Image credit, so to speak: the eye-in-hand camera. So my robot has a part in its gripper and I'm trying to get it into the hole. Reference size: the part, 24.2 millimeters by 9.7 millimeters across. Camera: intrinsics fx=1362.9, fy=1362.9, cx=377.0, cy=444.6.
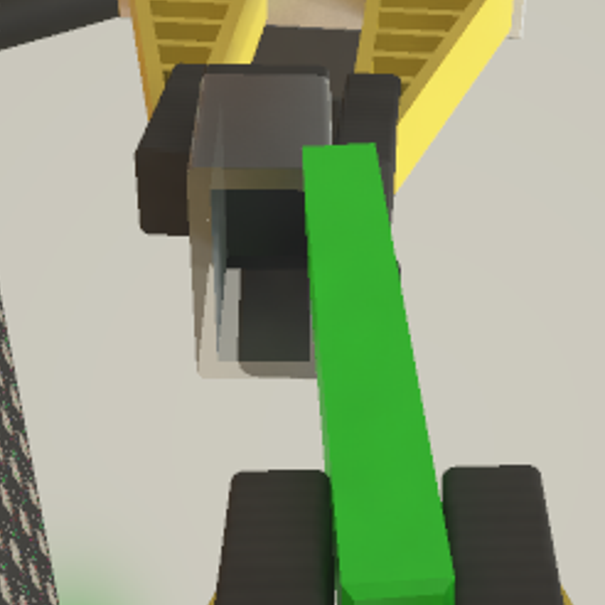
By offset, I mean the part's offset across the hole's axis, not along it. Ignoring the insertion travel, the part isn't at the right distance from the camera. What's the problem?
It's too close to the camera.

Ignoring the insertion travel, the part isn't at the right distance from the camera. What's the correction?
Move it farther from the camera.

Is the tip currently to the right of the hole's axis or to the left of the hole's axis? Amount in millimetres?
Right, 11.1 mm

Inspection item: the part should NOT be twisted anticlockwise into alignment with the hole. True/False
True

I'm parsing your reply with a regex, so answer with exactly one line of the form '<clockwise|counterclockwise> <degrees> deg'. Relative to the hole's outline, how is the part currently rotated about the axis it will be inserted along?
counterclockwise 3 deg

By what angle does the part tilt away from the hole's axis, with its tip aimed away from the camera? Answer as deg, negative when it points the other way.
-2

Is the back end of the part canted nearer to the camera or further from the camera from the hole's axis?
Further

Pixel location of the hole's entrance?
(262, 279)

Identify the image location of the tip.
(341, 221)

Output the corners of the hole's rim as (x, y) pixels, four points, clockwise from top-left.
(210, 188), (310, 190), (309, 361), (217, 361)

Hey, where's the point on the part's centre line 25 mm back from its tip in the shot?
(353, 320)

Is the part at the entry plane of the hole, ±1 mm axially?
Yes

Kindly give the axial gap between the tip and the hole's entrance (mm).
0.7 mm

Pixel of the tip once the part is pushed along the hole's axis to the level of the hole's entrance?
(340, 219)
